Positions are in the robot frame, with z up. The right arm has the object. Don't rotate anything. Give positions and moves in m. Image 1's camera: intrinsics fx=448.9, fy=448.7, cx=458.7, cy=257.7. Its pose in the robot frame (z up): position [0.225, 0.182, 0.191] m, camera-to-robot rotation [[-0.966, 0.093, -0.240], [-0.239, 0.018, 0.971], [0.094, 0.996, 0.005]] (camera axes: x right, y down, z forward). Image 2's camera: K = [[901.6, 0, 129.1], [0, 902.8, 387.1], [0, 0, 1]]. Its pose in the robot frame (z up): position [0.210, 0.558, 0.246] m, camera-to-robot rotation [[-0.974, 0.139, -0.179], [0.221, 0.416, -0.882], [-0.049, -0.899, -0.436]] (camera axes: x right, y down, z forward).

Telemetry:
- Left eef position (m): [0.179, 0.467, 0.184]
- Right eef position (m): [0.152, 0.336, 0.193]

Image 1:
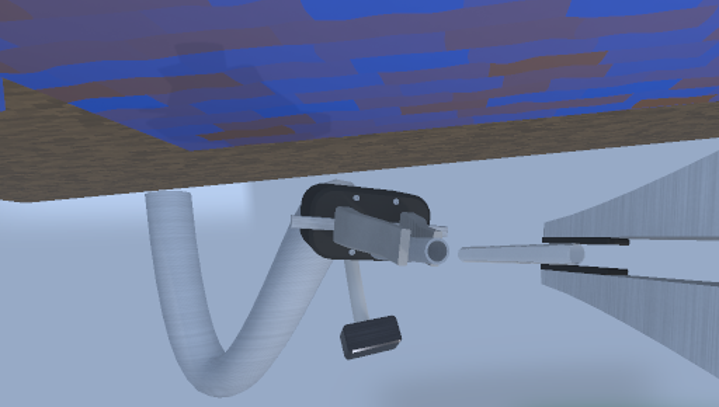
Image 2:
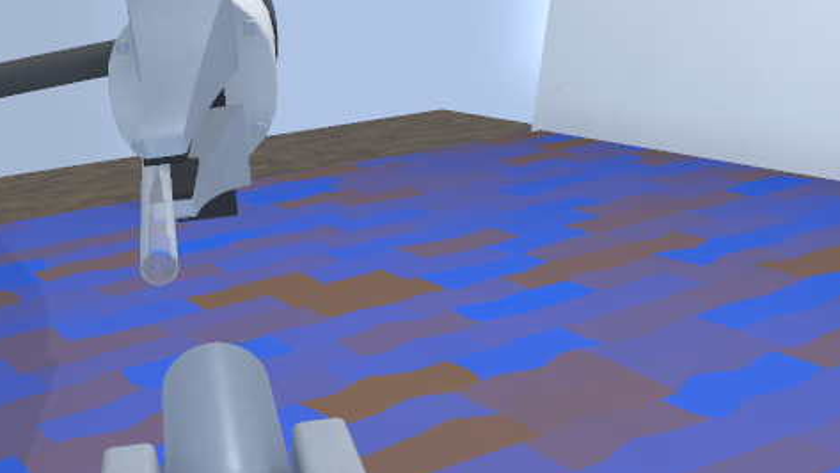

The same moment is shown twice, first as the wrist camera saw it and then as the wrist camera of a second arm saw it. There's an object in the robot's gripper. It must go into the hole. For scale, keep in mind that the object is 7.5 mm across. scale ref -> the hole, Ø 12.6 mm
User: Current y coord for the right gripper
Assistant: 0.336 m

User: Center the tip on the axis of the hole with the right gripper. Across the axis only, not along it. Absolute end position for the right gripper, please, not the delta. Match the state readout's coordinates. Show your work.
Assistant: Now at [0.152, 0.336, 0.193]
Move by [-0.007, 0.002, 0.000]
x: 0.152 - 0.007 = 0.145
y: 0.336 + 0.002 = 0.338
z: 0.193 + 0.000 = 0.193
Final answer: [0.145, 0.338, 0.193]
